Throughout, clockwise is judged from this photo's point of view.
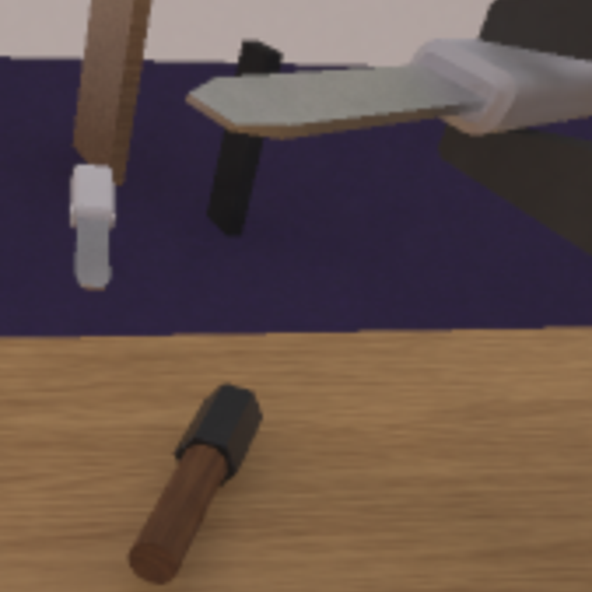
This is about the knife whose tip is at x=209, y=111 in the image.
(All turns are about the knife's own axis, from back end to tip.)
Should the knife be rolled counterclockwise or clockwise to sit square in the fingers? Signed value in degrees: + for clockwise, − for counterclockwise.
-14.3

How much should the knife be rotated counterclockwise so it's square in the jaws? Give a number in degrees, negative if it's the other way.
14.3
